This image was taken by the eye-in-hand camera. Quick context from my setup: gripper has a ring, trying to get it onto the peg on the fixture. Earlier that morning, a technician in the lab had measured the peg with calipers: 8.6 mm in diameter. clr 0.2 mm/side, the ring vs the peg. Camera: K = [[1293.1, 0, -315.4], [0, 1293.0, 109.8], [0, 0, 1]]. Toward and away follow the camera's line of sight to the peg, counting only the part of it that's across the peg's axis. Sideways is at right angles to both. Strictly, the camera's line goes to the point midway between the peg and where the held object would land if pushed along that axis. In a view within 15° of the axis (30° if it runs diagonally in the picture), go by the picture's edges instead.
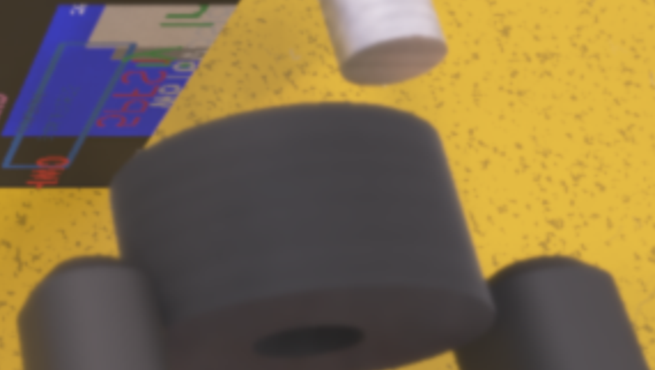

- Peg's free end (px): (393,61)
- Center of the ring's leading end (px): (267,172)
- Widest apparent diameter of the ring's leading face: 335 px
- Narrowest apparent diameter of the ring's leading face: 120 px
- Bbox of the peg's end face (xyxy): [340, 35, 447, 86]
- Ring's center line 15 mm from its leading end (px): (305,330)
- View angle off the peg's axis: 62°
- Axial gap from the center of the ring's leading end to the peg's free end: 6.8 mm
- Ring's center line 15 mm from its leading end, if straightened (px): (307,328)
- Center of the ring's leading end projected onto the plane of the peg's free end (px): (251,107)
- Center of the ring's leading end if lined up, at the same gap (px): (414,128)

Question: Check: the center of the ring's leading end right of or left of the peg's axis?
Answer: Left

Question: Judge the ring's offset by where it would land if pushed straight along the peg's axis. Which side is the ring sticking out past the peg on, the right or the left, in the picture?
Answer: left

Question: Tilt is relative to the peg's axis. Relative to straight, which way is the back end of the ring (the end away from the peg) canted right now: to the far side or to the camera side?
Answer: Far side

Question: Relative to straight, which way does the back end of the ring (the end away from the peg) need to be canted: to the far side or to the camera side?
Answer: Camera side

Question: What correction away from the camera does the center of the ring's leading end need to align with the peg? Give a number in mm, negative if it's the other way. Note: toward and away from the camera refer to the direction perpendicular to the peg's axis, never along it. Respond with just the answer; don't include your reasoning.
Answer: -2.4

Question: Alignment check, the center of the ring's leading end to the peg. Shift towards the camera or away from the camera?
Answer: Towards

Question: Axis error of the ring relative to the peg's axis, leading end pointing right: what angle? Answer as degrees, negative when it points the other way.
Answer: +1
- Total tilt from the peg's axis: 2°
